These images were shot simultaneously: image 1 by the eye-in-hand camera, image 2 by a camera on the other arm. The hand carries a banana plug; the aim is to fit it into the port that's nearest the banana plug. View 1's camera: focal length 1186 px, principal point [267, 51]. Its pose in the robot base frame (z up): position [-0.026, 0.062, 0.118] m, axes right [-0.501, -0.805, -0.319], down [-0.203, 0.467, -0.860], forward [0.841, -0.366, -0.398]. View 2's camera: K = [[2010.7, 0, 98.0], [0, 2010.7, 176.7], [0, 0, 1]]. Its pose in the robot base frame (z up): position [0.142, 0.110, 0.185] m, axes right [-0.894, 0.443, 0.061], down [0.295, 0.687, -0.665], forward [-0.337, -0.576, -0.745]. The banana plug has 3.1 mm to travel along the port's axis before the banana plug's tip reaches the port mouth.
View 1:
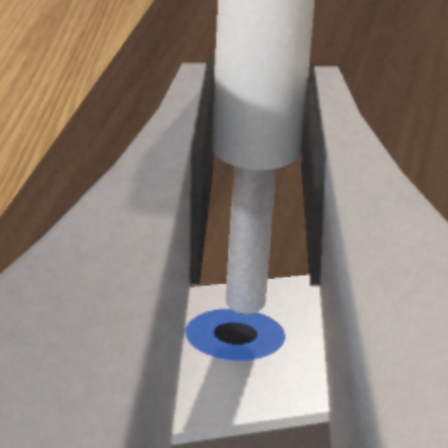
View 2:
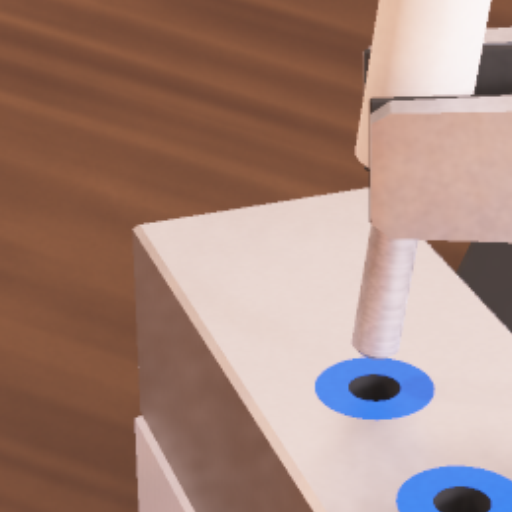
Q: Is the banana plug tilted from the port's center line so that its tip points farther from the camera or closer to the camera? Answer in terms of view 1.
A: Farther
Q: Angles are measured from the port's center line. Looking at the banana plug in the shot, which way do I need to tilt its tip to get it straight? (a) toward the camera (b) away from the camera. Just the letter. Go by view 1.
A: a
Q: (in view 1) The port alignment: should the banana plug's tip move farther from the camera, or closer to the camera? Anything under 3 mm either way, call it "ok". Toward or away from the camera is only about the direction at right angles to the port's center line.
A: ok
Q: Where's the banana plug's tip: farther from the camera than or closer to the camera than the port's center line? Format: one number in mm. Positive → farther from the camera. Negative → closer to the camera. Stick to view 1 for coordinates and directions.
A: 0.0
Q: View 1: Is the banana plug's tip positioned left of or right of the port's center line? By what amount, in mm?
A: Right, 0.8 mm
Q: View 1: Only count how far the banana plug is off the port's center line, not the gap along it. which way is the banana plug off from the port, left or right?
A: right
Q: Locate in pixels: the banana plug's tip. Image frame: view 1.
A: [245, 305]
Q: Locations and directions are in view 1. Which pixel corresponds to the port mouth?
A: [235, 333]
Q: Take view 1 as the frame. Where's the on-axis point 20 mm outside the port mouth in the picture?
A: [247, 146]
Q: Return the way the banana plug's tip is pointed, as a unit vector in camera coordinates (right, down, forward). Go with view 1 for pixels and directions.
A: [-0.06, 0.91, 0.41]
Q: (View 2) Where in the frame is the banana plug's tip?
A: [374, 351]
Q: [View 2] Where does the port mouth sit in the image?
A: [374, 388]
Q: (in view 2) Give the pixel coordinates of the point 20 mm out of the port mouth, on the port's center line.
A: [377, 173]
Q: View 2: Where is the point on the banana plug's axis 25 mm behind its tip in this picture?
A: [421, 77]
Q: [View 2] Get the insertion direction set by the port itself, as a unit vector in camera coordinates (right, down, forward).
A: [0.05, 0.90, 0.43]
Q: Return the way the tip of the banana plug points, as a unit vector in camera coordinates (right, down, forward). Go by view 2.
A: [-0.09, 0.90, 0.44]
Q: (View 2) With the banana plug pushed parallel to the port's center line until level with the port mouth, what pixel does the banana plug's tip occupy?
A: [373, 383]
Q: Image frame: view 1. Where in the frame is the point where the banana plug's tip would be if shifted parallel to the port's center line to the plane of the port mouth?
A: [243, 333]
